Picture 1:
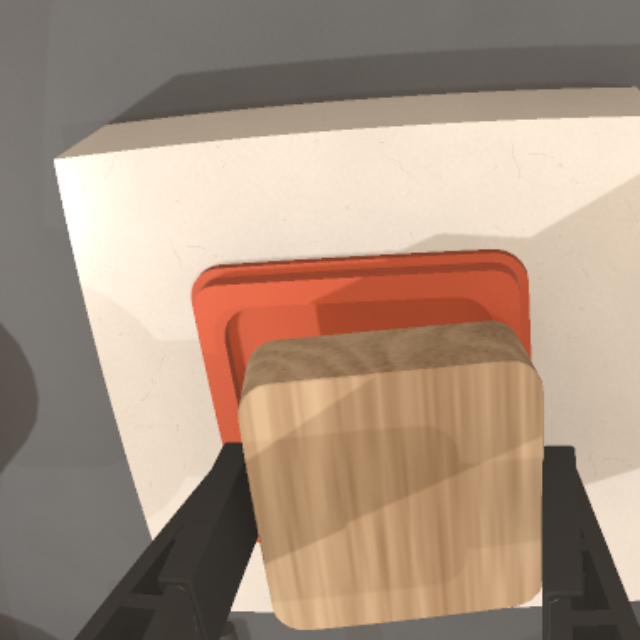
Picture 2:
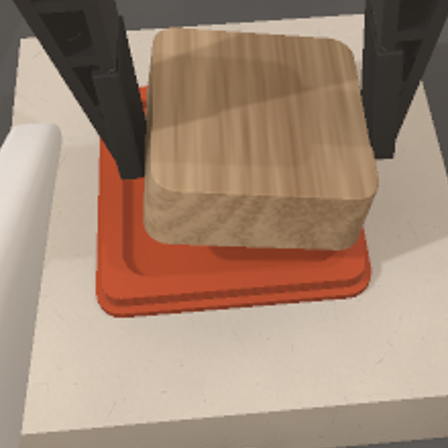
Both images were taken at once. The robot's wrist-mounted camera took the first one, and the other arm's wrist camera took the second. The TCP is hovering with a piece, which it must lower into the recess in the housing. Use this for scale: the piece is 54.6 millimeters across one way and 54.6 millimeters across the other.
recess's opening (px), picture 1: (368, 421)
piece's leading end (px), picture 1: (392, 453)
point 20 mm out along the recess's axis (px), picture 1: (356, 475)
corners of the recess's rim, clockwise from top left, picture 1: (218, 309), (492, 295), (505, 521), (265, 527)
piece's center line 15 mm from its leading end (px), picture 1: (398, 490)
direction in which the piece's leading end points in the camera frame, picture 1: [-0.19, -0.38, 0.91]
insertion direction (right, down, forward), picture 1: [-0.02, -0.47, 0.88]
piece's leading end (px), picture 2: (247, 160)
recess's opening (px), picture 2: (226, 175)
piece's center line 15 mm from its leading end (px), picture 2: (256, 122)
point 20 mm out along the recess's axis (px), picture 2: (223, 132)
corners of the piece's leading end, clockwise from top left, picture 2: (146, 79), (334, 91), (362, 251), (142, 243)
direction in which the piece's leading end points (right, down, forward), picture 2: [-0.15, 0.74, 0.66]
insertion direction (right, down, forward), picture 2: [0.01, 0.68, 0.73]
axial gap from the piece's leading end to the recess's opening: 10 mm
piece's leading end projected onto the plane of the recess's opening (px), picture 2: (248, 180)
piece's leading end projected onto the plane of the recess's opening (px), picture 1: (396, 428)
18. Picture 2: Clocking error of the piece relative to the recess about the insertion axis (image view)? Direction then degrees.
CW 2 deg
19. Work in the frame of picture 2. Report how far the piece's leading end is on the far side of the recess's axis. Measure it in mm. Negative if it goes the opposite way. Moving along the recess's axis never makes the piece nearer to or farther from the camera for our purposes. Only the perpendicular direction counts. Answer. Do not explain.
-2
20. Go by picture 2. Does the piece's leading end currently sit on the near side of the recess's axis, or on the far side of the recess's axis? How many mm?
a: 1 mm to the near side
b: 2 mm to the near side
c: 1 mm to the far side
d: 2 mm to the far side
b
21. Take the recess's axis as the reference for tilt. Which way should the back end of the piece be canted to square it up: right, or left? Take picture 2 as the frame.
It should be canted left.
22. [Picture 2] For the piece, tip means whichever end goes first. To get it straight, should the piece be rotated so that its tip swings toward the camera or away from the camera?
Away from the camera
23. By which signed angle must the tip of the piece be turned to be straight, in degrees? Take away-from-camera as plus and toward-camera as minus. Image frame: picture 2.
+5°
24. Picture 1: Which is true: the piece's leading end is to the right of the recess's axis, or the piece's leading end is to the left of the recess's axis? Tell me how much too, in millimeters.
6 mm right
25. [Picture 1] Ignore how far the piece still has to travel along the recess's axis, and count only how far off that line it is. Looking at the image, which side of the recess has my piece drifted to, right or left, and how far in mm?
Right, 6 mm
